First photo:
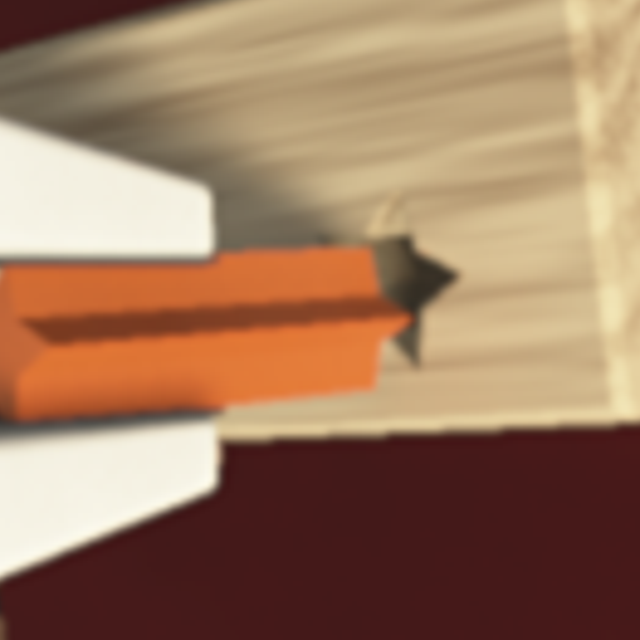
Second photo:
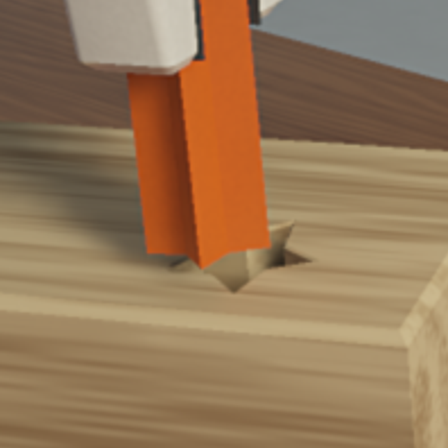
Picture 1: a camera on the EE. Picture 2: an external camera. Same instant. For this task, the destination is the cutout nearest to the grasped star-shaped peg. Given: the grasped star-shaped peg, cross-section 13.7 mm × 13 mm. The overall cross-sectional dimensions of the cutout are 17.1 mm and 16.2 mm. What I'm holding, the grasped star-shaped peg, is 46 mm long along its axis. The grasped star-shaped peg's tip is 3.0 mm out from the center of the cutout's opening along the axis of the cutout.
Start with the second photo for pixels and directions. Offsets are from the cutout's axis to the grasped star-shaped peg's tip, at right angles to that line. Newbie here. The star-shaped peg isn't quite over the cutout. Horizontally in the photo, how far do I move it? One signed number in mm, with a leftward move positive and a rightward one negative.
-3.1 mm

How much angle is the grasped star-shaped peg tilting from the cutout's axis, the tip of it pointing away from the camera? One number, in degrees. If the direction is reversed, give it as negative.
-2

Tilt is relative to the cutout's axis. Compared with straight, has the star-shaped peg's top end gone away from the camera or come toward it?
Away

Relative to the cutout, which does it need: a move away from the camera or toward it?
away
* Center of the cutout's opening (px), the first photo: (384, 282)
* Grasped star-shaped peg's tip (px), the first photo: (354, 318)
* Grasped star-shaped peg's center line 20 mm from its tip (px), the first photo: (212, 330)
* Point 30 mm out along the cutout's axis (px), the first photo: (172, 305)
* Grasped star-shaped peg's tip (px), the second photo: (212, 241)
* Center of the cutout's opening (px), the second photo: (241, 253)
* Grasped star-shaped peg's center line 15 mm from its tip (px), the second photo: (199, 117)
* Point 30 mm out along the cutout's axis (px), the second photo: (216, 7)
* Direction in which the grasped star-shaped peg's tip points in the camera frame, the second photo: [0.04, 0.96, 0.28]
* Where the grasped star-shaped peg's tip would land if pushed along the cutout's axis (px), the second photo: (214, 265)
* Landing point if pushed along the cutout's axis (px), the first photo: (373, 316)
